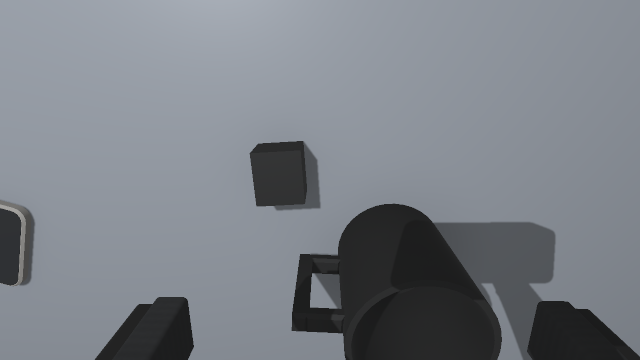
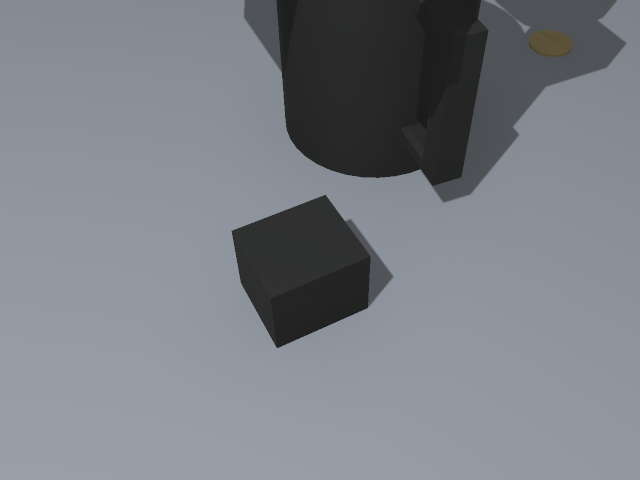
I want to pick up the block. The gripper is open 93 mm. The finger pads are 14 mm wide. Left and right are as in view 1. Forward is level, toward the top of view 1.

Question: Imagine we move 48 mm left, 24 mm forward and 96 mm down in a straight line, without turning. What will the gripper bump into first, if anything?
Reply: Nothing
